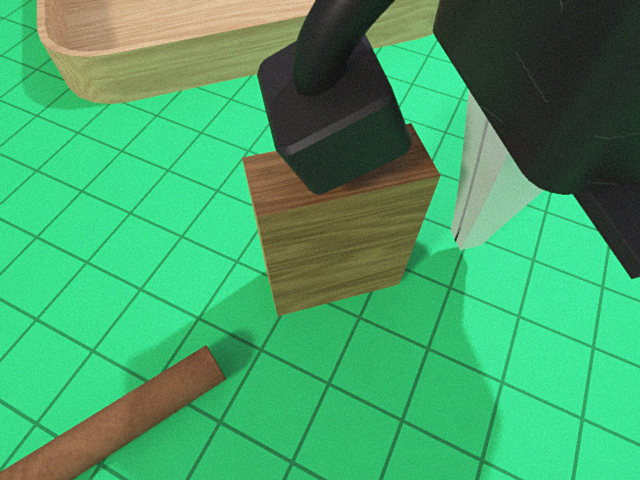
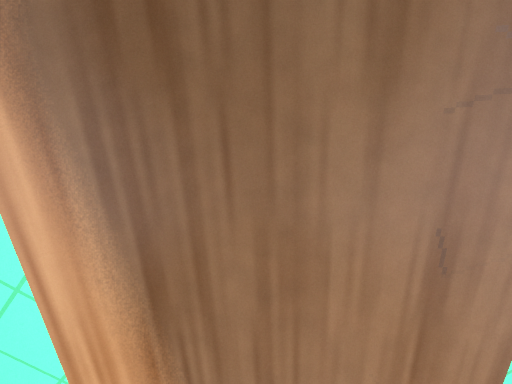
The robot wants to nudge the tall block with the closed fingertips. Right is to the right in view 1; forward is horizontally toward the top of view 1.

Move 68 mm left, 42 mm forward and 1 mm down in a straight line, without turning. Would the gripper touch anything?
Yes
